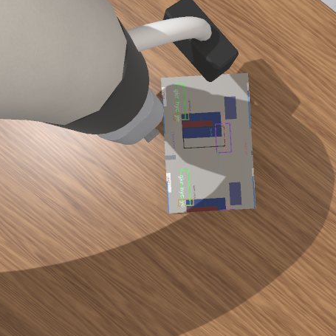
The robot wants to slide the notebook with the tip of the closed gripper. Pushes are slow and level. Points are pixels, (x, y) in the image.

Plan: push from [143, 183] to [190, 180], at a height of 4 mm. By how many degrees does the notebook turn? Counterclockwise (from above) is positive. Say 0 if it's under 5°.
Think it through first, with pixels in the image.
In the image, it goes mostly right.
The center of mass is at [208, 143].
The push's line passes below the center of mass.
Pushing right, below the center of mass, turns it counterclockwise.
Answer: 18
